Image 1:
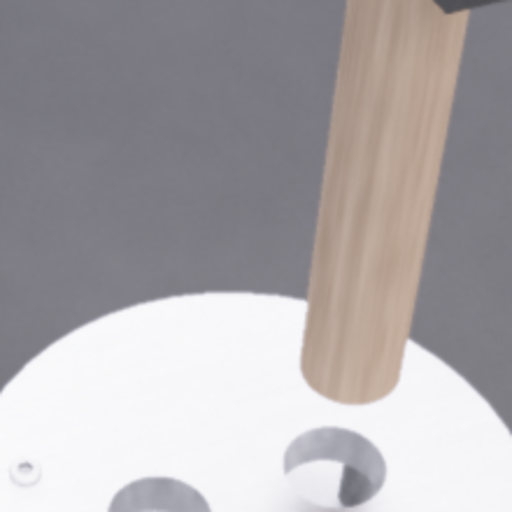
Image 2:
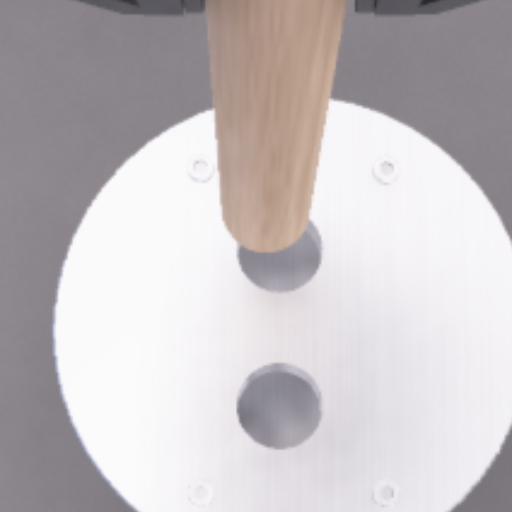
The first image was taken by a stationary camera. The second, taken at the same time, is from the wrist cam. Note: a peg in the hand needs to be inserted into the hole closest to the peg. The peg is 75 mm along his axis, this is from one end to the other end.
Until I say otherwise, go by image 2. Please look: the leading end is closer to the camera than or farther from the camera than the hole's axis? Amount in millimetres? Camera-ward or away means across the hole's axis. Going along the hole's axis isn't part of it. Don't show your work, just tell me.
farther, 1 mm
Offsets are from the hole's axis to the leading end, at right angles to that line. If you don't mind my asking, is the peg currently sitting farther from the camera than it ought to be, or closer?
farther
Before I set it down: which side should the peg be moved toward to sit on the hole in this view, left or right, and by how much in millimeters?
Right, 2 millimeters
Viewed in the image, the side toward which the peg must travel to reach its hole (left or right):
Right
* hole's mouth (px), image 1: (334, 466)
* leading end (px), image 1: (350, 366)
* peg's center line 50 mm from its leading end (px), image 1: (402, 38)
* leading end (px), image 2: (265, 207)
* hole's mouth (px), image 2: (279, 249)
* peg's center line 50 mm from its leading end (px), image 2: (273, 40)
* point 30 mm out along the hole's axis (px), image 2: (284, 179)
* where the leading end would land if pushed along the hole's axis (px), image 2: (264, 240)
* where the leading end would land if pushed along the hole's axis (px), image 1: (336, 450)
